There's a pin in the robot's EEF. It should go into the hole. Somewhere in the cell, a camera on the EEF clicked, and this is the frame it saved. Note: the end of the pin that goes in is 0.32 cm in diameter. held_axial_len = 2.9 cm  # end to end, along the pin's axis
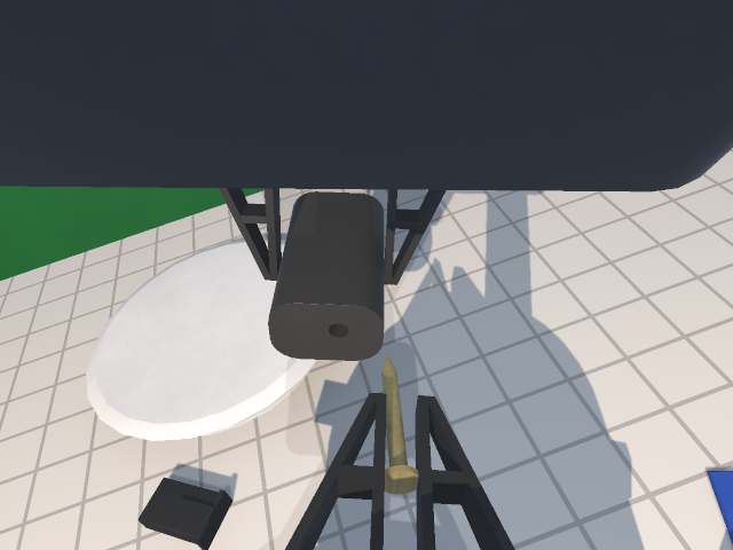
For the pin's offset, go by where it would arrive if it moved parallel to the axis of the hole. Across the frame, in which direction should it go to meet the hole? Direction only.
left

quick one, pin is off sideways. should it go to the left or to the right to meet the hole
to the left

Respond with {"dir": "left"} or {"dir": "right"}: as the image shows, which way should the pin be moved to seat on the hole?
{"dir": "left"}

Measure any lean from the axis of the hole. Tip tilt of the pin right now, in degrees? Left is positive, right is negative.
+4°

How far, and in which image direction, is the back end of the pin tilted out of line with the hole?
4° to the right

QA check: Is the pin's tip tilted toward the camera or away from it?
The tip is tilted 4° away from the camera.

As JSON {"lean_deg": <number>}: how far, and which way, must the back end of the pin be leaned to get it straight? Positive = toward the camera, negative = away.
{"lean_deg": -4}

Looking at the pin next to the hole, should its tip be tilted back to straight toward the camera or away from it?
Its tip should be tilted back toward the camera.
